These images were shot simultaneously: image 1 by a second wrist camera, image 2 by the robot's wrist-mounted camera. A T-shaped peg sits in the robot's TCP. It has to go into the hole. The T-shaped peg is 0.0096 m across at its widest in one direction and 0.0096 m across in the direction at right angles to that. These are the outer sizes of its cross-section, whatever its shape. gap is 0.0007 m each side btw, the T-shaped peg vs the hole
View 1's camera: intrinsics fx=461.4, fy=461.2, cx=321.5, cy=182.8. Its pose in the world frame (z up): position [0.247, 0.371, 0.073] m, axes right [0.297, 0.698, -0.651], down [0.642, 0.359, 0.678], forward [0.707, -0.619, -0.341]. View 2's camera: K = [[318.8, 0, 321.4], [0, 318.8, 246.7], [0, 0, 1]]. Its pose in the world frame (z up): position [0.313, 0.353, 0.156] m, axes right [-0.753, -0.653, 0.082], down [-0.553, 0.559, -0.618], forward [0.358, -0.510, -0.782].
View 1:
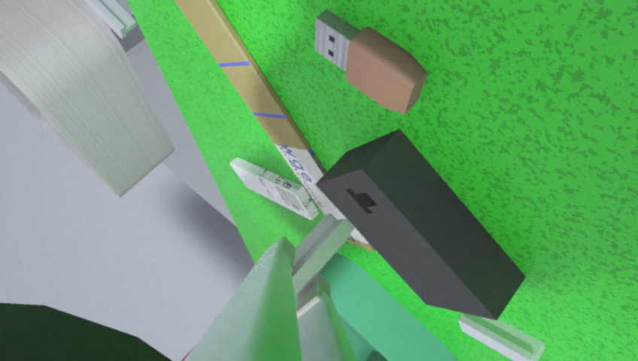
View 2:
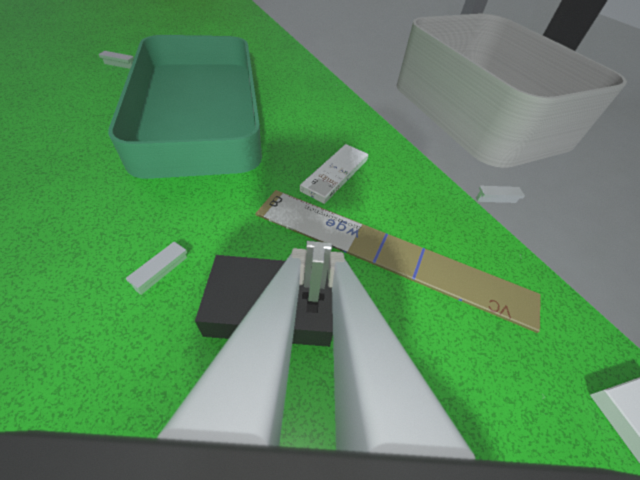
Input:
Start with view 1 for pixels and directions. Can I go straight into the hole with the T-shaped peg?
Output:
Yes. It's lined up and straight, so slide it straight in.
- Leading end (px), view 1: [343, 223]
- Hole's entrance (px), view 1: [363, 200]
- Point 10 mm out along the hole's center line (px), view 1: [343, 222]
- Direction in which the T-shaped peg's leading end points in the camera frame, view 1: [0.65, -0.68, 0.34]
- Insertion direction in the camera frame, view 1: [0.65, -0.68, 0.34]
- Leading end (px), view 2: [313, 292]
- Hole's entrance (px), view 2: [312, 302]
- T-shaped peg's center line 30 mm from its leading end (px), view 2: [318, 253]
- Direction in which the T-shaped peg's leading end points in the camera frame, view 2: [-0.08, 0.62, 0.78]
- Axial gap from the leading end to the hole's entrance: 10 mm
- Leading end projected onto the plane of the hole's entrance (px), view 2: [312, 303]
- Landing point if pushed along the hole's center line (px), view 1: [364, 200]
